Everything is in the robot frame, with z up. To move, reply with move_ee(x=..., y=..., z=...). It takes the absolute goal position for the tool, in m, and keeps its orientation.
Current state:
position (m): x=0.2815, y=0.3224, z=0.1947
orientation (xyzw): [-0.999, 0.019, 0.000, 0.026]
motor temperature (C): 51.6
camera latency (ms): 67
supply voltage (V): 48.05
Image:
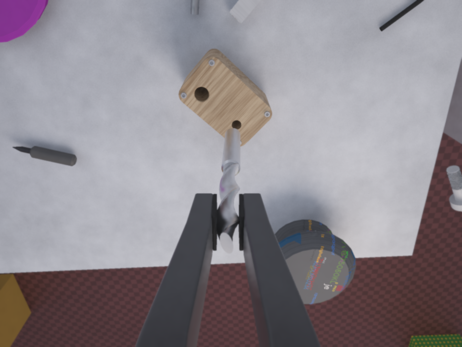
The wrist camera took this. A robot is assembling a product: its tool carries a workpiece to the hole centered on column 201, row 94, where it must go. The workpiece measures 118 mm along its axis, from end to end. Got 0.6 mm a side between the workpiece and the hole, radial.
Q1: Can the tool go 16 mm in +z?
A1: move_ee(x=0.2815, y=0.3224, z=0.2107)
